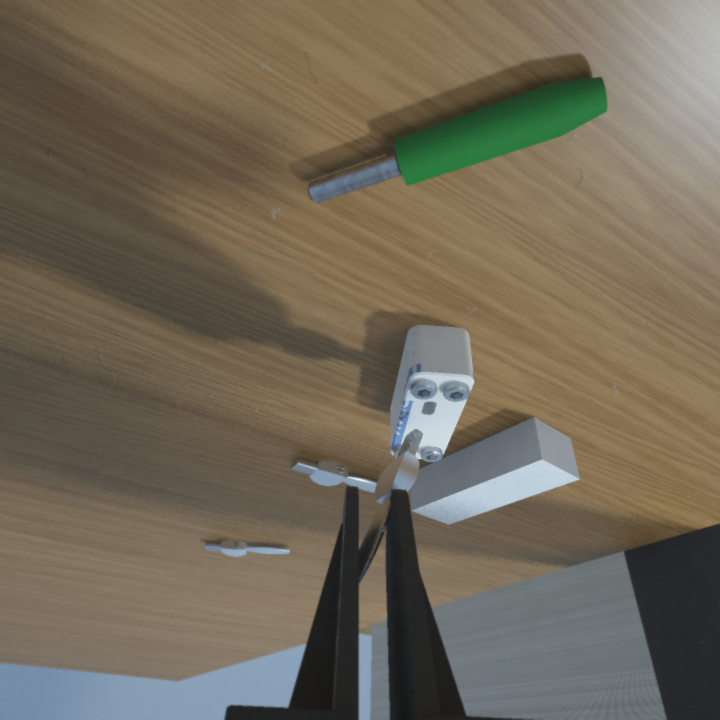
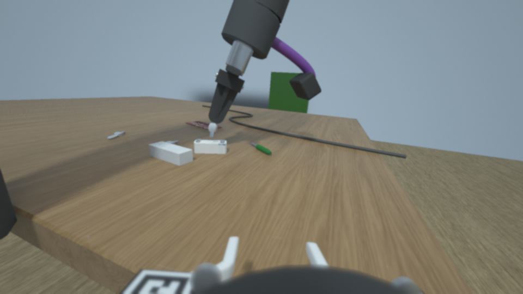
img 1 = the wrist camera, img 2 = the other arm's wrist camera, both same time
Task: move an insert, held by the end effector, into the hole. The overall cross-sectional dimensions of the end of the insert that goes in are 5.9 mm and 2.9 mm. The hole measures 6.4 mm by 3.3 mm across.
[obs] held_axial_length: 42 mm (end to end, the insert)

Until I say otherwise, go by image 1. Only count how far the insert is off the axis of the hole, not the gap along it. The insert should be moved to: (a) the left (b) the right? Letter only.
b

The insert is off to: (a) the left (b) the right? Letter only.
a

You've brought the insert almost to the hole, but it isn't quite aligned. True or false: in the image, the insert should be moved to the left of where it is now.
False

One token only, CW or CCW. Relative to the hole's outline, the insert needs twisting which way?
CCW

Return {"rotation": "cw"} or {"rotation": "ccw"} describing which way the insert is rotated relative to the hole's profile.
{"rotation": "cw"}

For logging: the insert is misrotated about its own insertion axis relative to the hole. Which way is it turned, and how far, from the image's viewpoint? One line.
clockwise 23 degrees

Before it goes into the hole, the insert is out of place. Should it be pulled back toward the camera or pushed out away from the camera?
Pulled back

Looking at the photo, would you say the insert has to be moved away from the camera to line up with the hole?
No

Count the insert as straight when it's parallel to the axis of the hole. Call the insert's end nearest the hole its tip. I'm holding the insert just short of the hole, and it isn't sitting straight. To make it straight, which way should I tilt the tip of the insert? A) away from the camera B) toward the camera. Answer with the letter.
B

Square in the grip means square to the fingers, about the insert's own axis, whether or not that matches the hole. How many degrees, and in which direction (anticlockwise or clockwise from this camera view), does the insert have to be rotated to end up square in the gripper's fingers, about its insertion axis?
24°, anticlockwise

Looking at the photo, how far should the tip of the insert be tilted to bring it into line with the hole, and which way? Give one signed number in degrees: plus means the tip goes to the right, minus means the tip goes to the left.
-19°

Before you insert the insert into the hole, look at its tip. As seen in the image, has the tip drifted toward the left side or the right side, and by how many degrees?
The right side, 19 degrees

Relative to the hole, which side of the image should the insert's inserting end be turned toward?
Left
